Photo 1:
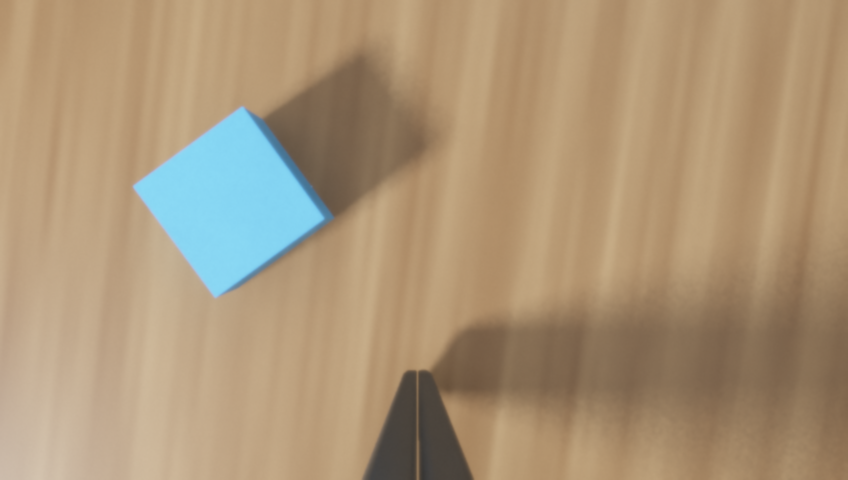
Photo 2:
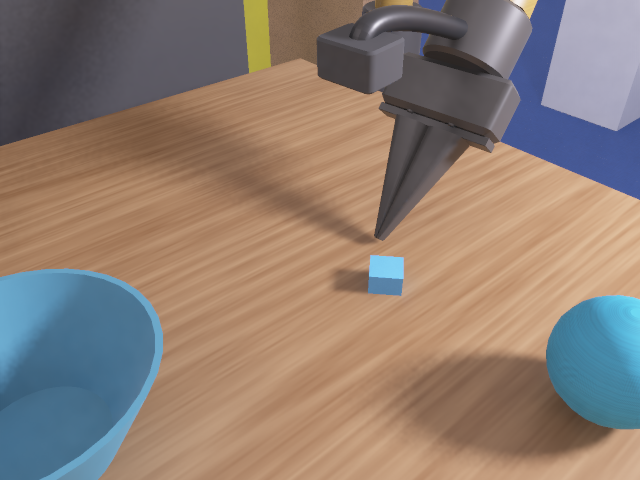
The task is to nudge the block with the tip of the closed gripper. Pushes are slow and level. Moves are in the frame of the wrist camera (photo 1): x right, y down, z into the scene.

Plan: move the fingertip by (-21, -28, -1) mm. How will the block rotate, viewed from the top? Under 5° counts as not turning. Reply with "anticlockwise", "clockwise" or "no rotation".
anticlockwise
